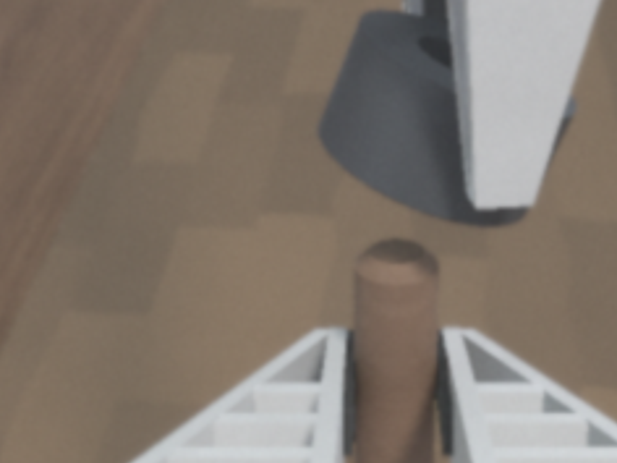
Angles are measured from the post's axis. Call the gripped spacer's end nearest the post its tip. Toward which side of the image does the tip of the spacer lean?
Left
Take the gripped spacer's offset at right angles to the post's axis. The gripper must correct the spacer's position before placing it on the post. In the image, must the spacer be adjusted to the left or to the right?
To the left
